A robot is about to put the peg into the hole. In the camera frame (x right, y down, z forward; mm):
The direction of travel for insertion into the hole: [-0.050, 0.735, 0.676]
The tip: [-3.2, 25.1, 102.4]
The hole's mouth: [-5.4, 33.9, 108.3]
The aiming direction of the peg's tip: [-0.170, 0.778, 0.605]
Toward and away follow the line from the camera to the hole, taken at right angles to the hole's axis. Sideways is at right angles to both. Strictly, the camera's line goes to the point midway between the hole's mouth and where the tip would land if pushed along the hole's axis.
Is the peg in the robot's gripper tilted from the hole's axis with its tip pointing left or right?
Left
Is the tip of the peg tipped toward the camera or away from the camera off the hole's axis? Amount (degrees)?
Toward, 5°
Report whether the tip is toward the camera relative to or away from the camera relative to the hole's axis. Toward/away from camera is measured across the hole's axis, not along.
Away
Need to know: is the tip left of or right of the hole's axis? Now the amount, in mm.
Right, 2 mm
